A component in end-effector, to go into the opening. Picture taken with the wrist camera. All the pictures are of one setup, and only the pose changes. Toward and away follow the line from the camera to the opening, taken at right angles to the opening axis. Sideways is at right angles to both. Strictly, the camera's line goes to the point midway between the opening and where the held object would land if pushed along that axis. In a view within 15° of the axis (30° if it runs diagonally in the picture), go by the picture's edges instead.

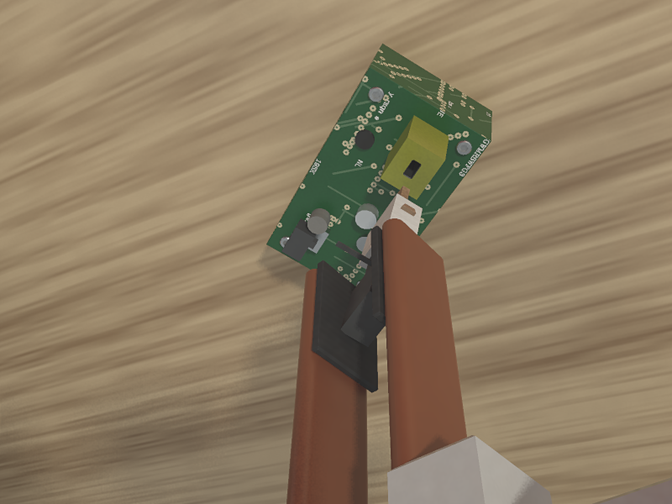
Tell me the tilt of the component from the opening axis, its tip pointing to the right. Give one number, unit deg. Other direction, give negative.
0

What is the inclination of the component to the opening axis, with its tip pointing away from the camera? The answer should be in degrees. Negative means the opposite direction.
0

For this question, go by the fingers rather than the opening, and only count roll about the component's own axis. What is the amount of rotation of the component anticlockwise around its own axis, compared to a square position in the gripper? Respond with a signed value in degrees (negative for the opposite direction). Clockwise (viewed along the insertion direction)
+20

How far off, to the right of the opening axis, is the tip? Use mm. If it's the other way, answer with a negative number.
-1.0

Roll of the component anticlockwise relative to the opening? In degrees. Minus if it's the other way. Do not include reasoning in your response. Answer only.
0
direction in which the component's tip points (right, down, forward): [0.20, -0.52, 0.83]

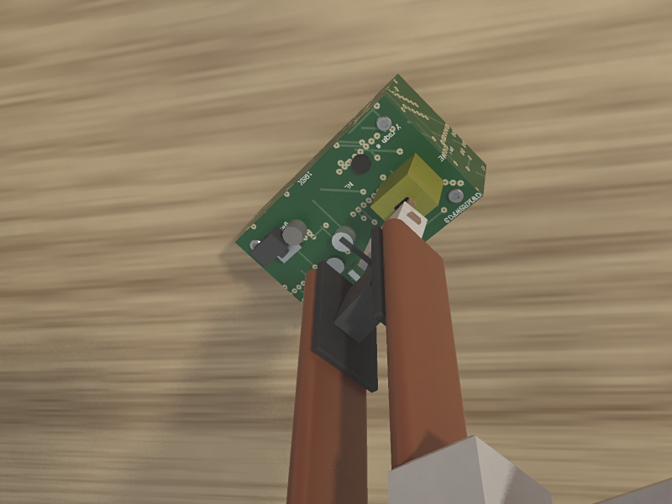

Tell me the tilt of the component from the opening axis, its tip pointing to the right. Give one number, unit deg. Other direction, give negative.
+1

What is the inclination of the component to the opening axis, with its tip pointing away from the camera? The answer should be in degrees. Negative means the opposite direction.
+1

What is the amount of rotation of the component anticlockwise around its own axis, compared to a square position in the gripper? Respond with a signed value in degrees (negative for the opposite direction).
+14

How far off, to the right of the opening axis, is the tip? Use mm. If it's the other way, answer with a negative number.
+1.0

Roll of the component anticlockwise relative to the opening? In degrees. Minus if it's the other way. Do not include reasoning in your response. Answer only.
+7
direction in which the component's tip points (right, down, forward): [0.25, -0.45, 0.86]

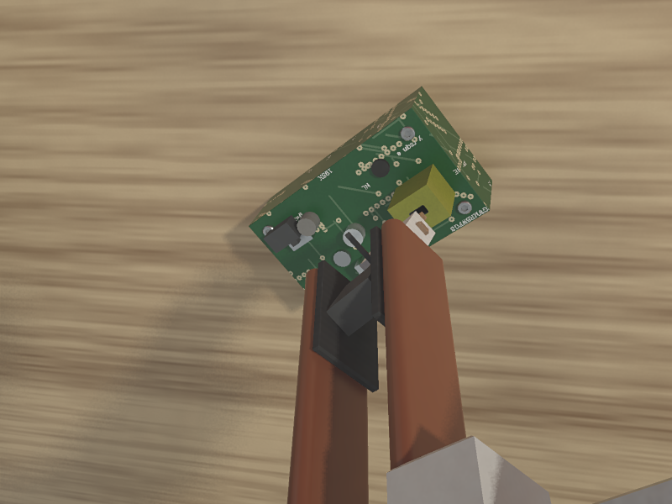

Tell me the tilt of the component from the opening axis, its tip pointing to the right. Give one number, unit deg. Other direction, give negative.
+7

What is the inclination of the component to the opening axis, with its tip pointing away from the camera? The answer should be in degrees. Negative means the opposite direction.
+5

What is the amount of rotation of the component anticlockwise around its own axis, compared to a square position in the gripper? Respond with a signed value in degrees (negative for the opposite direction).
+7

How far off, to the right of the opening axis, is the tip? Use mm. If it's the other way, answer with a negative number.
+0.4

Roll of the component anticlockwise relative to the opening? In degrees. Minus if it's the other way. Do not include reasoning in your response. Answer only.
+7
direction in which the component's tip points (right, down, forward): [0.32, -0.36, 0.88]

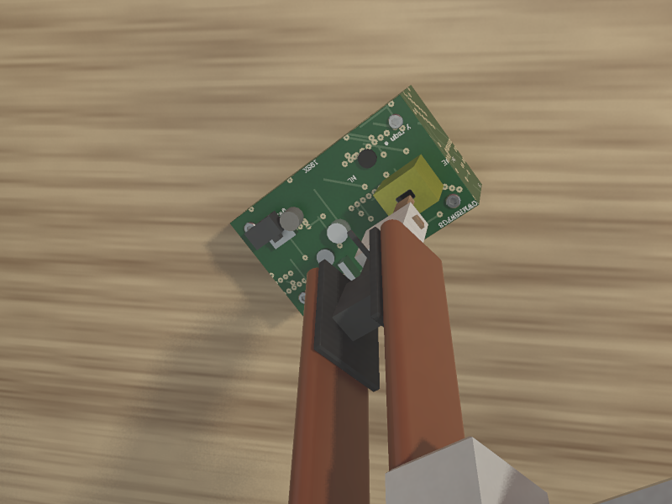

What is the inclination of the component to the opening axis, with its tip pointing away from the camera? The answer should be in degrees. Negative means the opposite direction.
-7

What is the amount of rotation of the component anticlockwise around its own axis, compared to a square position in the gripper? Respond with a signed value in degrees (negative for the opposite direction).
0

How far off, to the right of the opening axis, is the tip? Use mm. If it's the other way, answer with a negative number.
+0.5

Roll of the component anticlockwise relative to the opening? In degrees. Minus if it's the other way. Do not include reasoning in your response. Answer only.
0
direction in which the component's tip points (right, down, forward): [0.23, -0.47, 0.85]

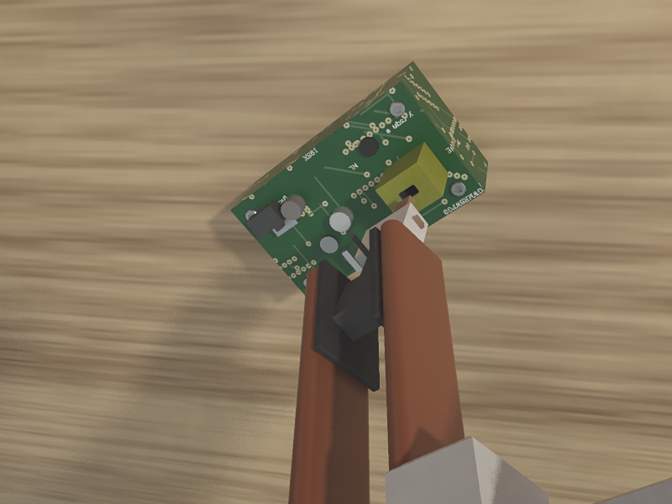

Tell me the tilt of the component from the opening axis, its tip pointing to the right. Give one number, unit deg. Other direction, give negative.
0

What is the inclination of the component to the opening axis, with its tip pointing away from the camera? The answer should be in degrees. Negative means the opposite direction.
0

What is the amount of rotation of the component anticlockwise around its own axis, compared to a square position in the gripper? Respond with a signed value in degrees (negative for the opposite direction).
0

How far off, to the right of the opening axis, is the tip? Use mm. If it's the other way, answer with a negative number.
0.0

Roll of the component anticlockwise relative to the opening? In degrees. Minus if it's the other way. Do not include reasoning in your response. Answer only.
0
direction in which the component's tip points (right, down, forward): [0.23, -0.47, 0.85]

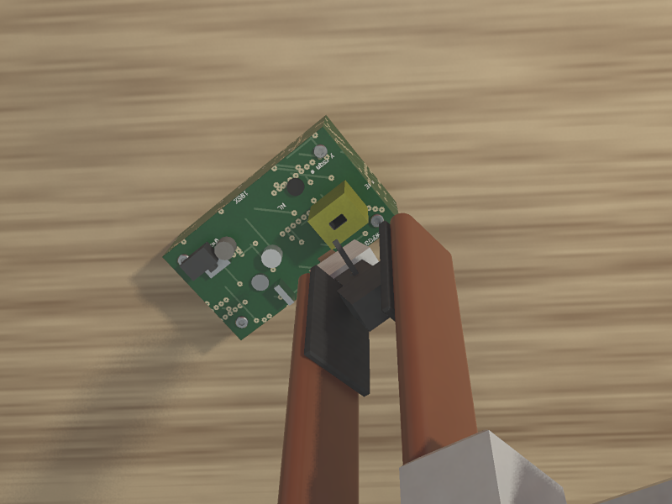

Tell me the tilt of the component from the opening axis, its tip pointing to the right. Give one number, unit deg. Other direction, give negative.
-14

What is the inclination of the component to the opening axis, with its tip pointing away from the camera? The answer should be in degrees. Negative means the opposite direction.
+13

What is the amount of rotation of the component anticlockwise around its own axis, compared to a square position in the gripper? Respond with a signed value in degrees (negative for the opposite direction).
-8

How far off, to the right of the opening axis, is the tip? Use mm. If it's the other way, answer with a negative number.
-2.4

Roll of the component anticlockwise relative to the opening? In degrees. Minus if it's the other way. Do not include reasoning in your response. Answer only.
-7
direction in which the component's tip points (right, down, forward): [-0.23, -0.15, 0.96]

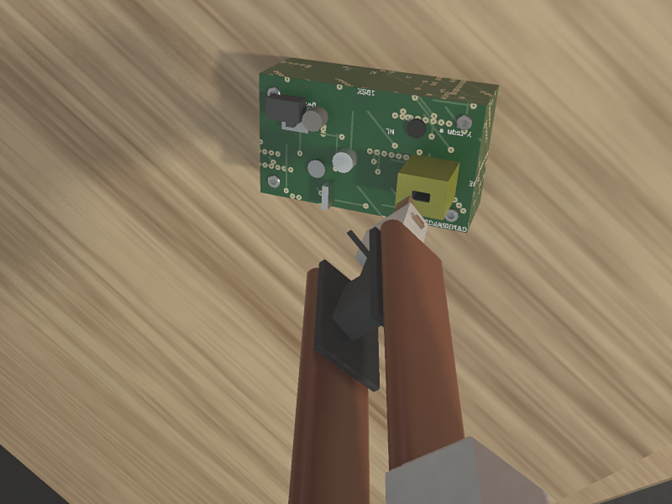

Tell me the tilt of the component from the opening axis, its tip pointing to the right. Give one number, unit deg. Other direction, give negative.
-7

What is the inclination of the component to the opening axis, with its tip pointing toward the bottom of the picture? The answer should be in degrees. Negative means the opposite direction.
-1

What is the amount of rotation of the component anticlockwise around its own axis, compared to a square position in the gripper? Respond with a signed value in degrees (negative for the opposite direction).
0

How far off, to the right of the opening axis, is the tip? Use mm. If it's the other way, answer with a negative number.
-1.2

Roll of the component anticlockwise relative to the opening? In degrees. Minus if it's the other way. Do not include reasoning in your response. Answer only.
+43
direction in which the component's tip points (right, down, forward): [0.23, -0.47, 0.85]

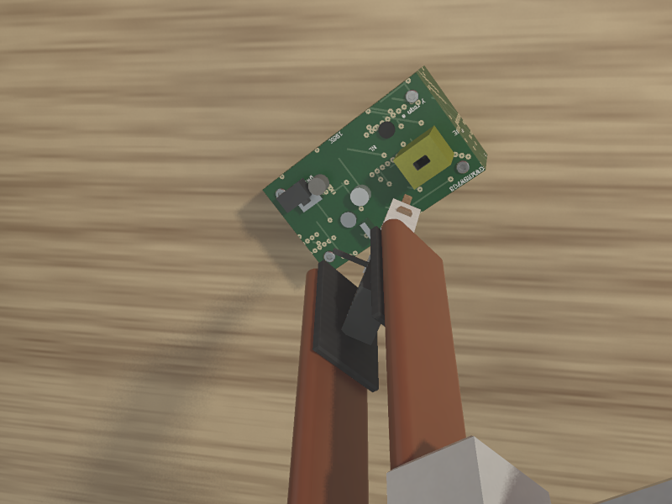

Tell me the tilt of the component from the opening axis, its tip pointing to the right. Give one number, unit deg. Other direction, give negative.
0

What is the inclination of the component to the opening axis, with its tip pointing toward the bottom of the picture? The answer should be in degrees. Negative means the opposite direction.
-8

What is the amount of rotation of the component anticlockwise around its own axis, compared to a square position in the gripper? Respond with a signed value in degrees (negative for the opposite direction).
+31

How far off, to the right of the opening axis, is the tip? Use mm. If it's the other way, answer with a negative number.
+0.6

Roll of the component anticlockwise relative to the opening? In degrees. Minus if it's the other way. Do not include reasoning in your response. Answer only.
+31
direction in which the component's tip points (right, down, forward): [0.23, -0.47, 0.85]
